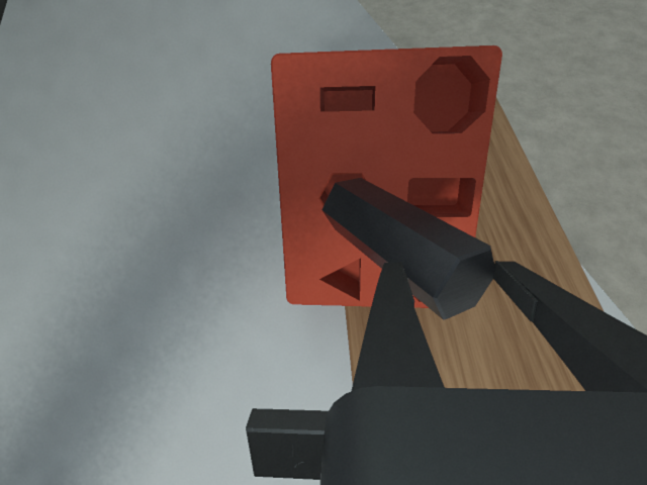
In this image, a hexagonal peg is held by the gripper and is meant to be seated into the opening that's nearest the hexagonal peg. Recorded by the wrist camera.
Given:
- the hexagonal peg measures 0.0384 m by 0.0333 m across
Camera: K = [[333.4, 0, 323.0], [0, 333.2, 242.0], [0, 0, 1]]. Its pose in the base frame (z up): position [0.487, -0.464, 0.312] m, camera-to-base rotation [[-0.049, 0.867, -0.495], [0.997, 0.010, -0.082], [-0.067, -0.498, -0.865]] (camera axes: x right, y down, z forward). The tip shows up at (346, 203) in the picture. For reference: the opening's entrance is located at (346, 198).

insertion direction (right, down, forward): [0.08, -0.35, 0.93]
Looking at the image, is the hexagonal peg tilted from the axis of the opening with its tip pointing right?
no
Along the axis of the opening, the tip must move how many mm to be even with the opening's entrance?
Unclear from nearly end-on: about 8 to 32 mm. A side view would help.
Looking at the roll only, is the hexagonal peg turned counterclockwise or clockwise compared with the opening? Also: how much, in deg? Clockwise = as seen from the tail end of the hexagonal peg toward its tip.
2 deg counterclockwise
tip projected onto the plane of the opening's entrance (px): (346, 198)
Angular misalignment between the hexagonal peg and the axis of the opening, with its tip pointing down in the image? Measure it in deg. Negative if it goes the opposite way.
-8
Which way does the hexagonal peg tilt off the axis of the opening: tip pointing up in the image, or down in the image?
up
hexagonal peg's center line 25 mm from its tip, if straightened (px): (345, 213)
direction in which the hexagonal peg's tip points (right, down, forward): [-0.46, -0.44, 0.77]
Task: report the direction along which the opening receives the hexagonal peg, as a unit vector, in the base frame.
[-0.77, 0.00, -0.64]
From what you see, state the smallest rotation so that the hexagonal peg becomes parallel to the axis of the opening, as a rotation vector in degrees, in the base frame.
[20, -9, -25]
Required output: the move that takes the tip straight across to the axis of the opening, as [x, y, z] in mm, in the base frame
[-0.1, 0.0, 0.1]
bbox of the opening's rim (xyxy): [321, 174, 372, 220]
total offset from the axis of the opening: 0.1 mm
